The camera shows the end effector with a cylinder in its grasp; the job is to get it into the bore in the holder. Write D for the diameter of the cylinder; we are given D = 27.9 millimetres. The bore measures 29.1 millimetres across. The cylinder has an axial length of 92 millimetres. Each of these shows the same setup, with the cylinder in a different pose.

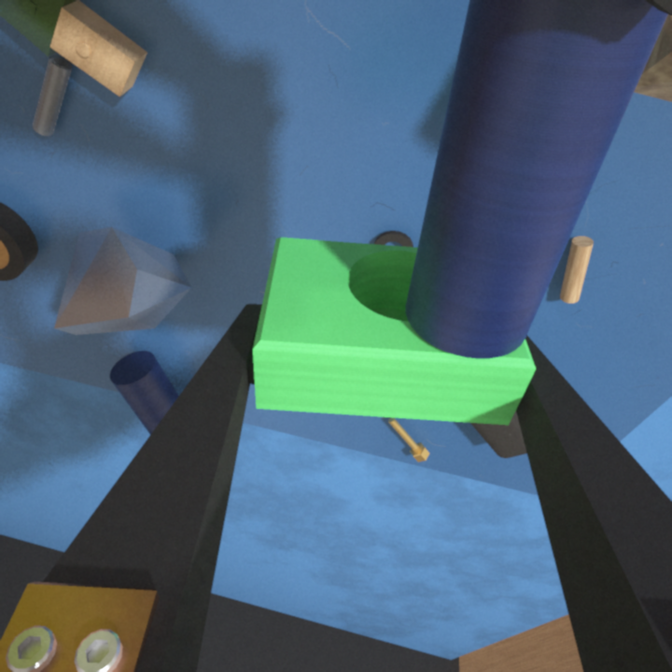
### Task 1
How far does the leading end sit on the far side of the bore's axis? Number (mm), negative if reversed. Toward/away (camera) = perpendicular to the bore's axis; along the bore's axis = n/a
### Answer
-8.4
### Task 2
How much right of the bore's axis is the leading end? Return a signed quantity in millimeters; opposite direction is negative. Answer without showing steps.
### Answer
15.6
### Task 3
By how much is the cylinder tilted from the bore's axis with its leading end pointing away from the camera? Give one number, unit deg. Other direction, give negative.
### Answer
0

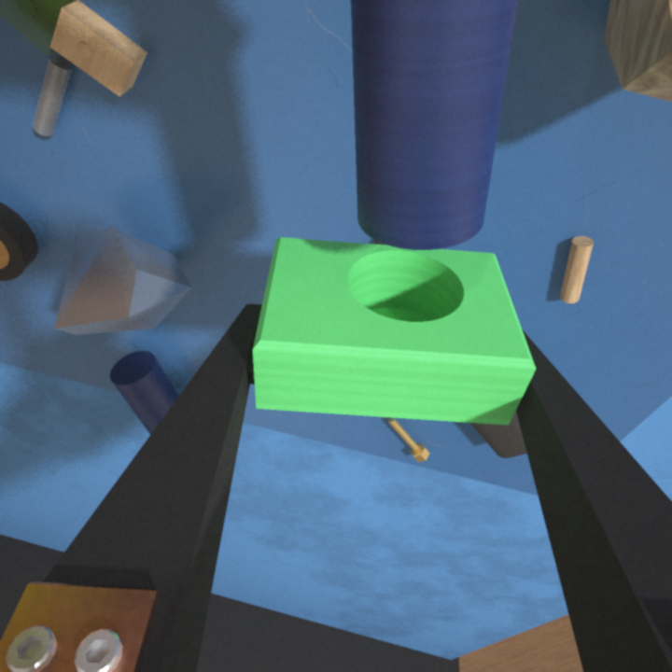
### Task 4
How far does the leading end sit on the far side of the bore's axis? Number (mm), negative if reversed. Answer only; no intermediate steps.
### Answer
0.0
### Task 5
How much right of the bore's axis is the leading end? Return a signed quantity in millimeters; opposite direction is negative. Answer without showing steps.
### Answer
0.2

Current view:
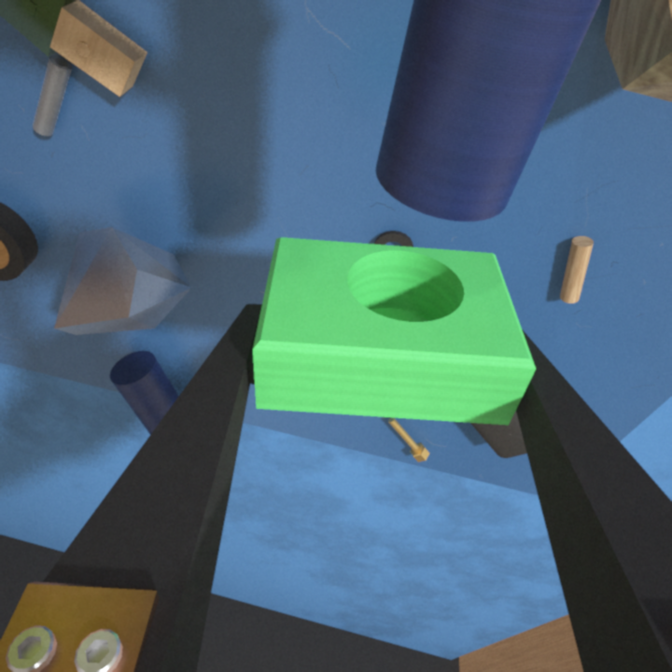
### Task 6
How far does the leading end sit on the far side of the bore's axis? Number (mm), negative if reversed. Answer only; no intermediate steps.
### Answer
-2.8
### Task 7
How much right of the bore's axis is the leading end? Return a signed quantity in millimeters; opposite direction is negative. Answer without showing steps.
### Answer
3.2
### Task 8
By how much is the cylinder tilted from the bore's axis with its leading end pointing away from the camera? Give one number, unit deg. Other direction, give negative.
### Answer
3

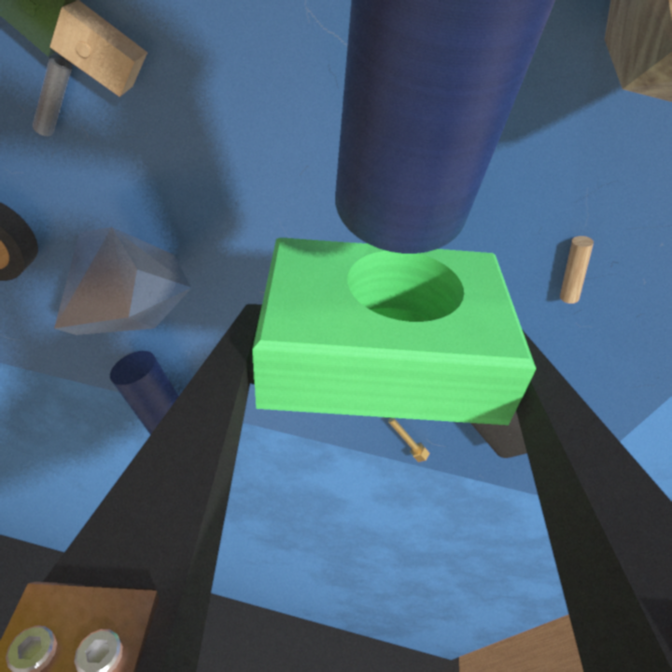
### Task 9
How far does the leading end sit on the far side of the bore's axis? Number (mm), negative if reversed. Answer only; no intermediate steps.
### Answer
-5.7
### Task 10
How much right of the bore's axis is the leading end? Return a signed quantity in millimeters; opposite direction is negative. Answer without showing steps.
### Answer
-4.3
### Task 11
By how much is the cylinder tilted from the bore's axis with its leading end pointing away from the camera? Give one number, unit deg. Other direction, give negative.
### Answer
16

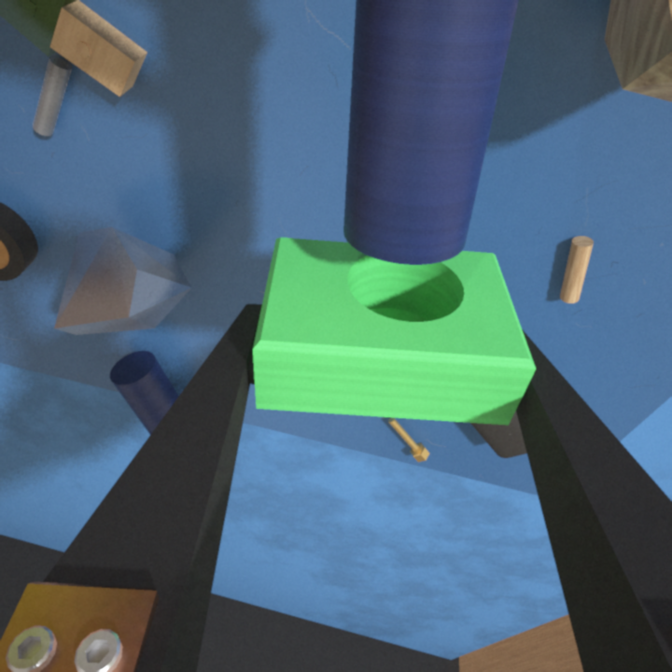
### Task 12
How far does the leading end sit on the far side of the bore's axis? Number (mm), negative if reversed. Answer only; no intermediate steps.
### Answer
-0.8
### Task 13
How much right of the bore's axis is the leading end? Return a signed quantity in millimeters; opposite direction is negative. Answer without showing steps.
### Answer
-2.6
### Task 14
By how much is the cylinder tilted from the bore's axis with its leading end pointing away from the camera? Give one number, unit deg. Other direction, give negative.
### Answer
-4

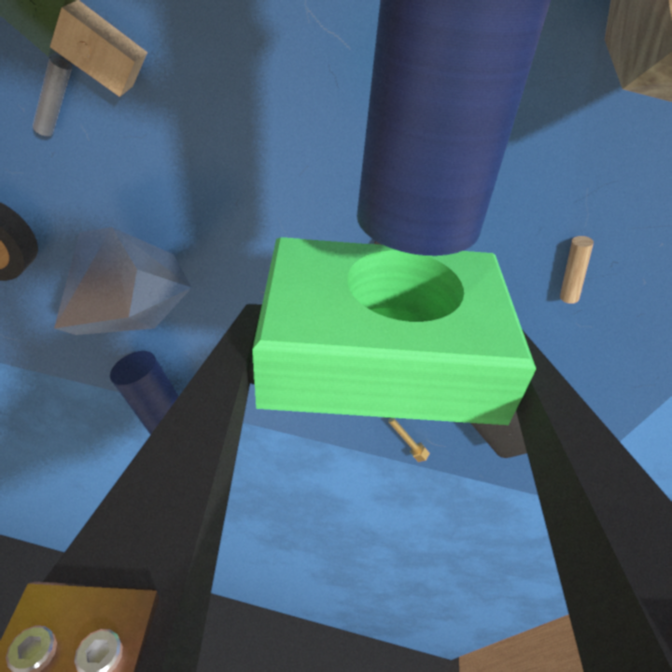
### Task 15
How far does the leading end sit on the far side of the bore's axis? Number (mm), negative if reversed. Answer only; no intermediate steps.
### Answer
0.0
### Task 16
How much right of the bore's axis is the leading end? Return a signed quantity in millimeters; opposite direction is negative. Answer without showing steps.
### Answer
0.0
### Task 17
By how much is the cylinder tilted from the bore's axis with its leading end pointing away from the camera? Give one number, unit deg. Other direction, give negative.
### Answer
0

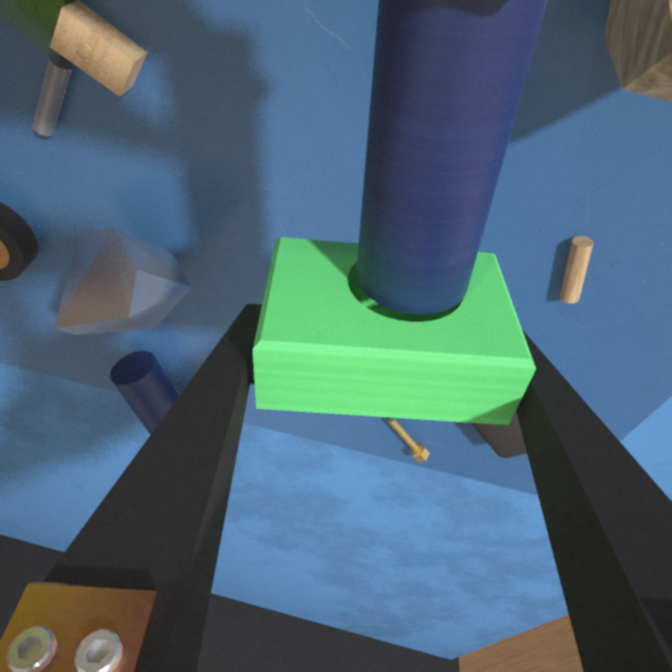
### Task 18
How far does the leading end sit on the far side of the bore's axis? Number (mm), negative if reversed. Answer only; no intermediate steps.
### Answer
1.8
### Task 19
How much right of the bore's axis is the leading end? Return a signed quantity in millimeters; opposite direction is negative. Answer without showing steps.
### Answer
1.2
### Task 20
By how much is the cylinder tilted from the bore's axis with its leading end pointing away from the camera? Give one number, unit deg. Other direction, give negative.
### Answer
1
